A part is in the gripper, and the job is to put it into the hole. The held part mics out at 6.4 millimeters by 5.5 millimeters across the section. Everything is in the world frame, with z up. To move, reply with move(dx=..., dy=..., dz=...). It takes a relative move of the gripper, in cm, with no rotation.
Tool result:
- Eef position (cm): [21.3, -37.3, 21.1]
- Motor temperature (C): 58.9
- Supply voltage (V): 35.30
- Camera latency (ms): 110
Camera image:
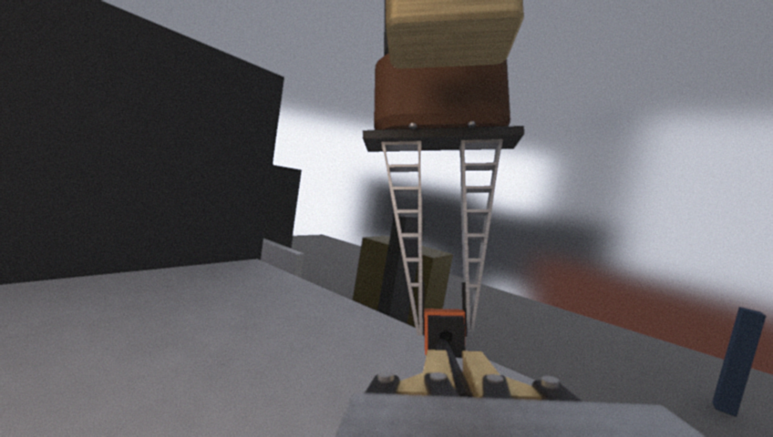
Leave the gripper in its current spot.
move(dx=0.0, dy=0.0, dz=0.0)
